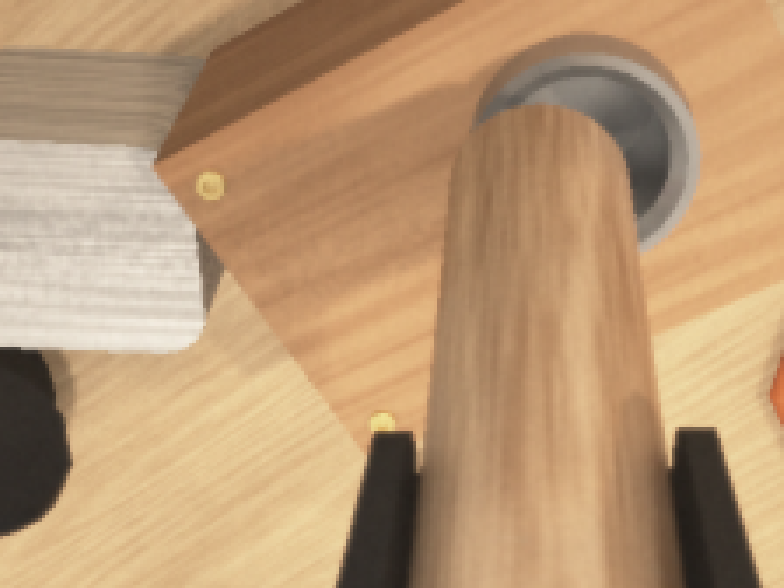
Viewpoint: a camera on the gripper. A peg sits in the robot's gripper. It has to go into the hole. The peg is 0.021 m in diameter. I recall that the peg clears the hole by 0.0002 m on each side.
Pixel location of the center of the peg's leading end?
(540, 189)
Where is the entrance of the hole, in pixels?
(585, 166)
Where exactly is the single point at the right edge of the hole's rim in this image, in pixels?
(672, 160)
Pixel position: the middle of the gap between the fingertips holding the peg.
(545, 476)
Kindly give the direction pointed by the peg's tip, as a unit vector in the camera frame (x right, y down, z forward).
[-0.02, -0.60, 0.80]
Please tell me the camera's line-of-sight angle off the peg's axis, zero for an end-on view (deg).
26
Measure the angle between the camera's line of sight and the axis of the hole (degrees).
24
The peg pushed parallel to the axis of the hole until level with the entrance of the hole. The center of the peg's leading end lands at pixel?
(538, 158)
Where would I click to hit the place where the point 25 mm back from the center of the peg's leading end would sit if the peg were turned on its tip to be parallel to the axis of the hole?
(543, 295)
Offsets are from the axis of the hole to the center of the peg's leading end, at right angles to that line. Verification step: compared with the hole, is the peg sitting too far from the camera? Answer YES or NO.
NO
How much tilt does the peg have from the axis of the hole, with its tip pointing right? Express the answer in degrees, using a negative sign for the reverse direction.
1
